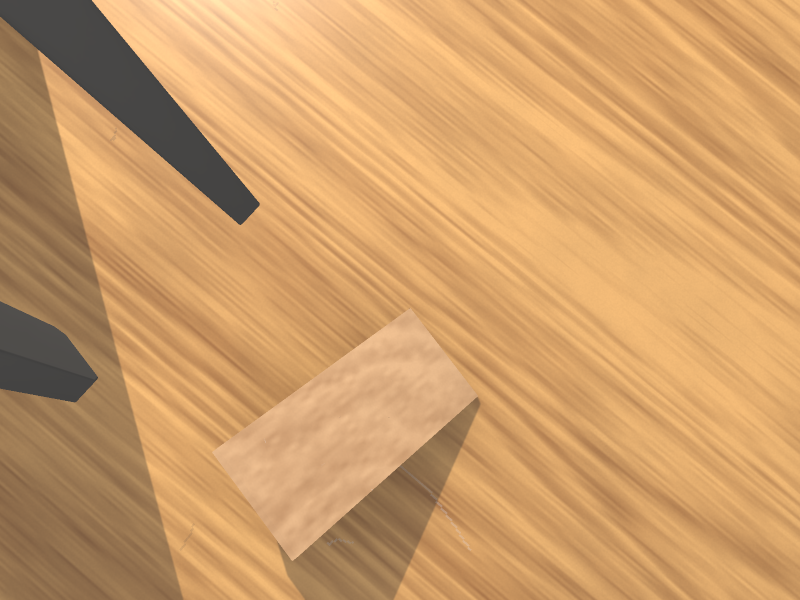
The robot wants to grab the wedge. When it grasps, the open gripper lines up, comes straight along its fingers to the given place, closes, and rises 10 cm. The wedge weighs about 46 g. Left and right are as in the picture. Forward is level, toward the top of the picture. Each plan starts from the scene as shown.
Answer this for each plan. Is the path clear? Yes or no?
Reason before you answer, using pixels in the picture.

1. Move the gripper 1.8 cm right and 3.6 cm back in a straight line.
Path of the gripper's tip: (151, 280) to (248, 486)
Height above the table: 13.5 cm to 13.5 cm
Nothing is in the way.
Answer: Yes

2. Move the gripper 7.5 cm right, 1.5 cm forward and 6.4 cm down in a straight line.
Path of the gripper's tip: (151, 280) to (510, 251)
Height above the table: 13.5 cm to 7.1 cm
Nothing is in the way.
Answer: Yes
